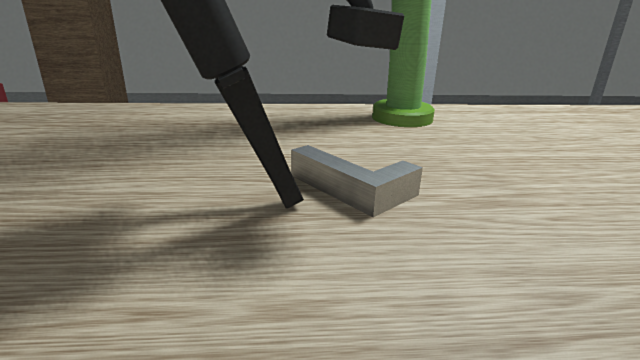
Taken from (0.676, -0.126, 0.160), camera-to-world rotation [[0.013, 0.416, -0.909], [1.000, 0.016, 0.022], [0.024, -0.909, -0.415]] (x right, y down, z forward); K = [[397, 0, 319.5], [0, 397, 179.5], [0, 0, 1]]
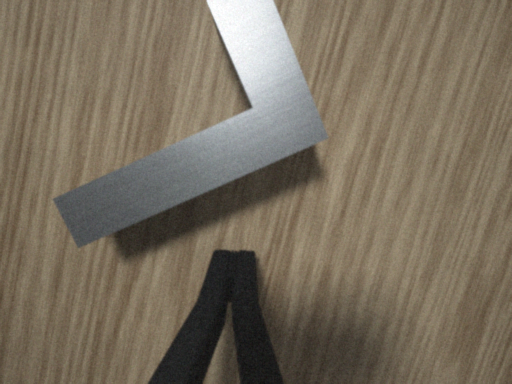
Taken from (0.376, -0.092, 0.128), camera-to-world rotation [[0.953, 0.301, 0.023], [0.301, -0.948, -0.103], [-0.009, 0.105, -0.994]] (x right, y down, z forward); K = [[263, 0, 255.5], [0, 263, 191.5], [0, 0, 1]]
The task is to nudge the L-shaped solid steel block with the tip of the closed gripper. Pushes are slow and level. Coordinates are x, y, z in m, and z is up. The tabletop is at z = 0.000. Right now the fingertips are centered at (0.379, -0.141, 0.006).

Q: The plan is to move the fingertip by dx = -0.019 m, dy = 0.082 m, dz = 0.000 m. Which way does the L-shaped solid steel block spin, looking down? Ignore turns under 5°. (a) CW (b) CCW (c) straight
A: b
